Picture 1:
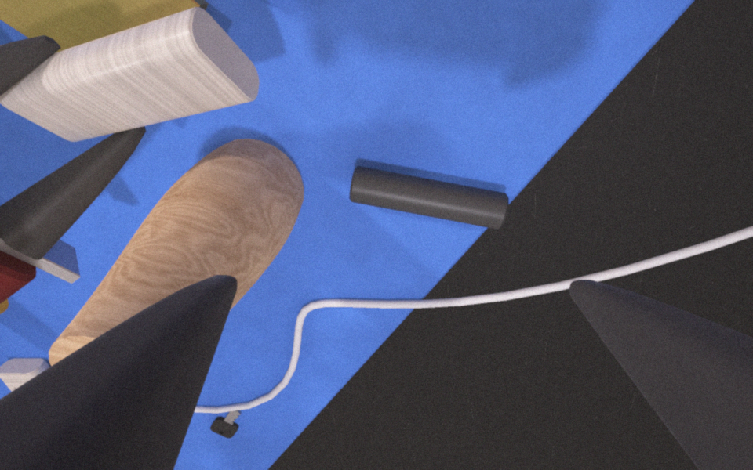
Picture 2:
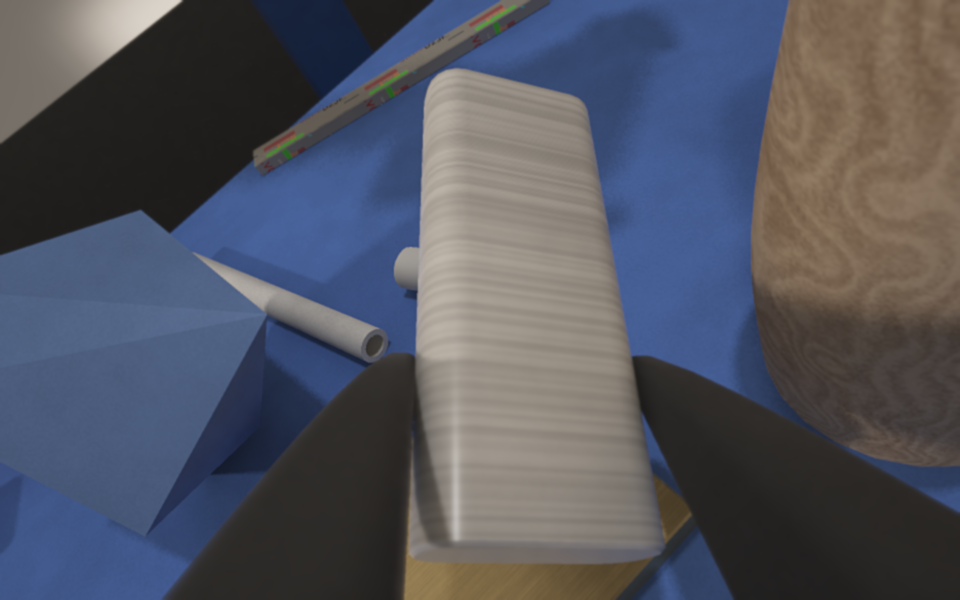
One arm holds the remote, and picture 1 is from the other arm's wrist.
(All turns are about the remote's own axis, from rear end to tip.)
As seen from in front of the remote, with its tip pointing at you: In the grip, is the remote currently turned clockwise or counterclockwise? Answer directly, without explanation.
Counterclockwise
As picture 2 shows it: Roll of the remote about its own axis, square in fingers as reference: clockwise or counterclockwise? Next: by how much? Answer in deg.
Clockwise, 12°
